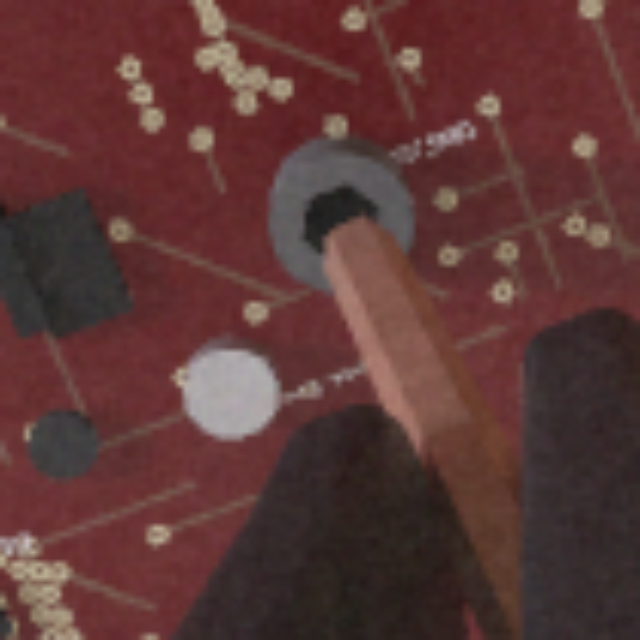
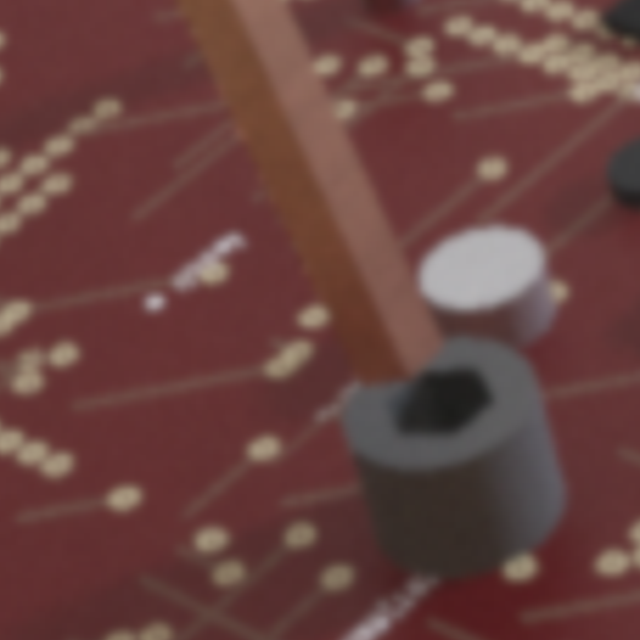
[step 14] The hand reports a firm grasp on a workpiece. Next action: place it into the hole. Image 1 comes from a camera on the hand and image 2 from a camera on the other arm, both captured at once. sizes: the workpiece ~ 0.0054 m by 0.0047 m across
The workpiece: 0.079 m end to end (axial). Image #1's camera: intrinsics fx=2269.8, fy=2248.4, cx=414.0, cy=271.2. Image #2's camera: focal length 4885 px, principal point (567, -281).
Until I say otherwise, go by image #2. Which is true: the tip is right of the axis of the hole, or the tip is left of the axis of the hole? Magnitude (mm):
1.4 mm left
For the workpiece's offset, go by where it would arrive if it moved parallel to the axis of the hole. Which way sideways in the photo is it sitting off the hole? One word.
left
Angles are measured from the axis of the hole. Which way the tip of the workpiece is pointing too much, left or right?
It points too much to the right.
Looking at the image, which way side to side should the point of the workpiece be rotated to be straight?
Left
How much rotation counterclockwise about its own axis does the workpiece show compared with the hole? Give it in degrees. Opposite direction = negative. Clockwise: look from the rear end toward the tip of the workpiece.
2
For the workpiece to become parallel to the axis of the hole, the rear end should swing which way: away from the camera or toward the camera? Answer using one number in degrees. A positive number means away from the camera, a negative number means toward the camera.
-2
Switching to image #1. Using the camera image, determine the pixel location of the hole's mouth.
(341, 224)
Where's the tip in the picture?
(358, 250)
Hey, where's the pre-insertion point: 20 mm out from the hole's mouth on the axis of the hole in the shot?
(345, 295)
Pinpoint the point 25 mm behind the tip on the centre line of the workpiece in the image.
(419, 374)
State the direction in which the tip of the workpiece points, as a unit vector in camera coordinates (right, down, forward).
[-0.17, -0.30, 0.94]
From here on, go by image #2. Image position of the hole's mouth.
(439, 402)
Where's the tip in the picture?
(398, 357)
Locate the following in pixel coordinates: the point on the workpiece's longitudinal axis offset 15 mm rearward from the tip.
(293, 134)
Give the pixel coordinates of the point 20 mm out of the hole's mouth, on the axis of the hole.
(355, 92)
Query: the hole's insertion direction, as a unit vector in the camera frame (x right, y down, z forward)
[0.19, 0.84, 0.51]
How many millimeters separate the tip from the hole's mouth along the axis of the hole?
2.8 mm
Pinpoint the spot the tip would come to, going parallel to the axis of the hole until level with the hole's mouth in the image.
(409, 399)
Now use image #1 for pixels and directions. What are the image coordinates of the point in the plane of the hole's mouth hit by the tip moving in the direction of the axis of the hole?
(357, 241)
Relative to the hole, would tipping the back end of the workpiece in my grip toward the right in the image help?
No
